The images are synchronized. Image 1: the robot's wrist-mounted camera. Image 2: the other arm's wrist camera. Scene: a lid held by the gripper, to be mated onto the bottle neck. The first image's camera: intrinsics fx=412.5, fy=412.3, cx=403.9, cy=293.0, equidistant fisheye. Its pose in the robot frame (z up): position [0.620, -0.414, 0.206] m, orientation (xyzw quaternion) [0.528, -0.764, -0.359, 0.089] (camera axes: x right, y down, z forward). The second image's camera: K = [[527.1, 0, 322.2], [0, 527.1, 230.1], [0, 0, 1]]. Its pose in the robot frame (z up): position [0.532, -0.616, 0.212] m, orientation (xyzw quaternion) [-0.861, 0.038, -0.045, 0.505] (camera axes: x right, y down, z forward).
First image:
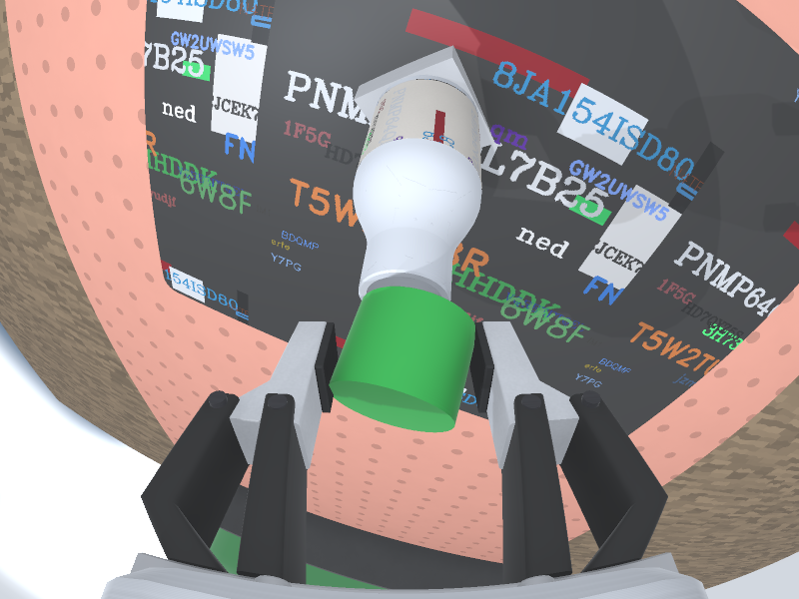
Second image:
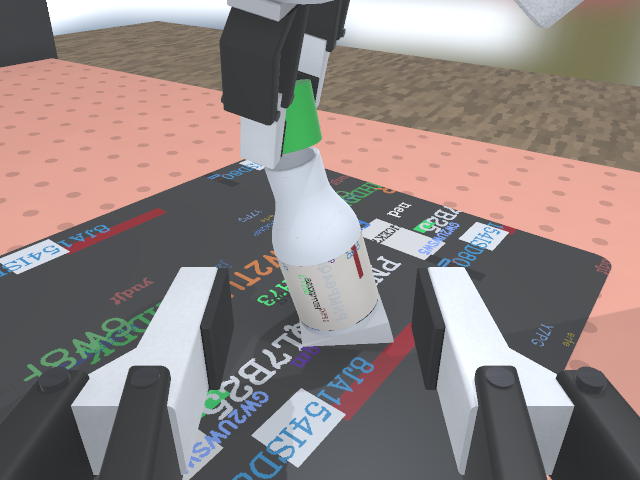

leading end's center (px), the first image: (418, 321)
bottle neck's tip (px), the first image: (404, 298)
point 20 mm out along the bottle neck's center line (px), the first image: (397, 353)
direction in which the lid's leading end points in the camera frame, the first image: [0.28, -0.81, 0.52]
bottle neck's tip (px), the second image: (291, 158)
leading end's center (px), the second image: (286, 145)
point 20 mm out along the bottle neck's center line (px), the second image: (280, 123)
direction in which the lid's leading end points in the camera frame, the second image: [0.20, 0.91, 0.36]
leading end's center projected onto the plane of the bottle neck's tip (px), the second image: (292, 162)
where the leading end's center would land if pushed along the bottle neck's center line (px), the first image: (420, 295)
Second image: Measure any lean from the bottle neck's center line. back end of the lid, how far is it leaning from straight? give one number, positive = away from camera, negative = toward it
+9°
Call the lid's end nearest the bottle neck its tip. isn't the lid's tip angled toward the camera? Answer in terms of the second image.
yes
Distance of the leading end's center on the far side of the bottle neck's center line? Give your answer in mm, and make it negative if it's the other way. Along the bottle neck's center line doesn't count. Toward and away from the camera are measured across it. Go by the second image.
-6.2
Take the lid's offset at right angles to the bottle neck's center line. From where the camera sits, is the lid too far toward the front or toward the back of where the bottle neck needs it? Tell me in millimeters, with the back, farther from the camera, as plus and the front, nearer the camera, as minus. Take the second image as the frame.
-6.2 mm
